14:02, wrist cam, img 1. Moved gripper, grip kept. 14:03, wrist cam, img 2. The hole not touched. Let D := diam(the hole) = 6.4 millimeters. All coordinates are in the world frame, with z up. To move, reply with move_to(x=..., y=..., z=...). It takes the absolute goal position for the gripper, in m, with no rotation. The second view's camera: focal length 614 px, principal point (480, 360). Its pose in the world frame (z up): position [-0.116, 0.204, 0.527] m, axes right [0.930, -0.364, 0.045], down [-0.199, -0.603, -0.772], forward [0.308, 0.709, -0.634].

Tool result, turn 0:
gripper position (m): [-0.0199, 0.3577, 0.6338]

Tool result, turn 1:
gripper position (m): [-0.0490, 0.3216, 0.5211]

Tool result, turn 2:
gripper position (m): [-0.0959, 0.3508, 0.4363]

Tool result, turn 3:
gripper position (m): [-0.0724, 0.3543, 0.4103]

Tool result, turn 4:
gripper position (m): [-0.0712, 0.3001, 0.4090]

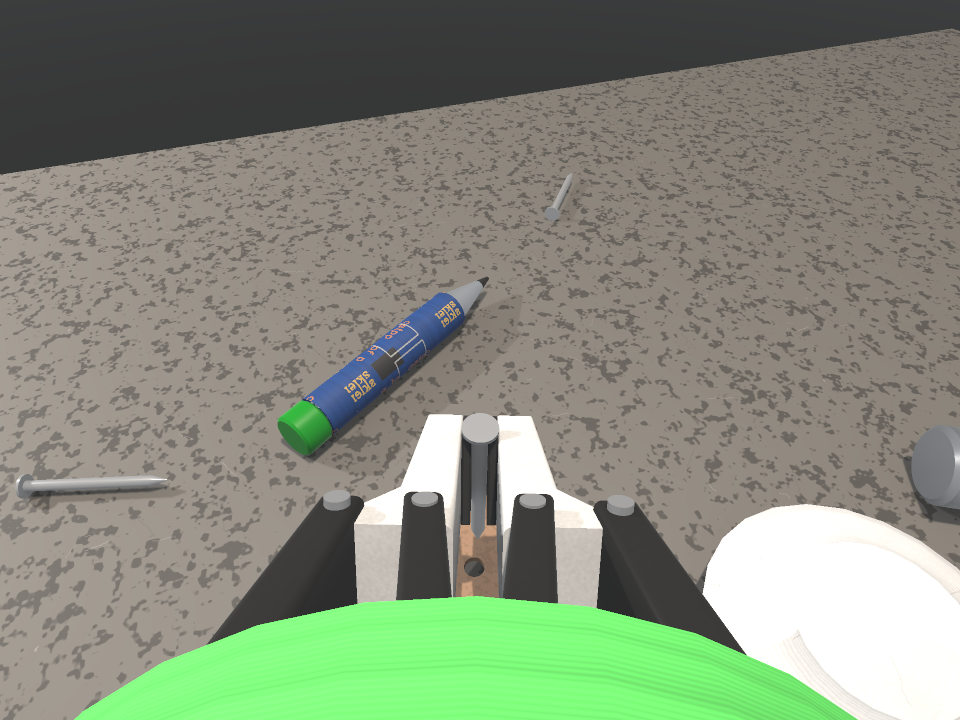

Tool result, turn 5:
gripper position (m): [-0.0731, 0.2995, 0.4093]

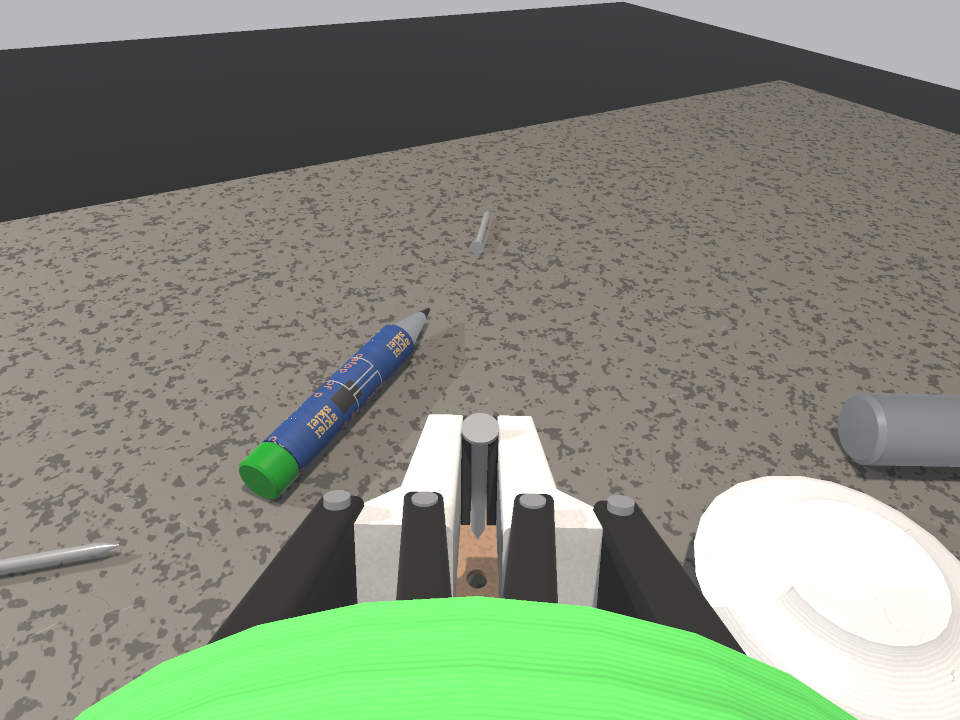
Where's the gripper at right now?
[-0.0731, 0.2995, 0.4093]
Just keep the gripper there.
move_to(x=-0.0731, y=0.2995, z=0.4093)
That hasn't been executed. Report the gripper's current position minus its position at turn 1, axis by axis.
[-0.0241, -0.0221, -0.1118]
